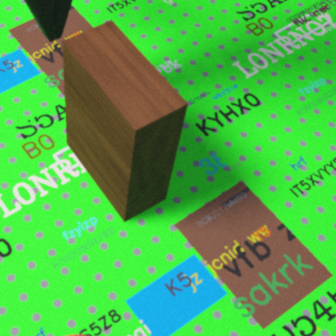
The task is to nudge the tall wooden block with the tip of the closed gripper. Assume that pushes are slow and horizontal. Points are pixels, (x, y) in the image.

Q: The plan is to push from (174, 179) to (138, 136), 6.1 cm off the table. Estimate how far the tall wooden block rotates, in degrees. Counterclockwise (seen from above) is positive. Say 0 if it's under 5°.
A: 0
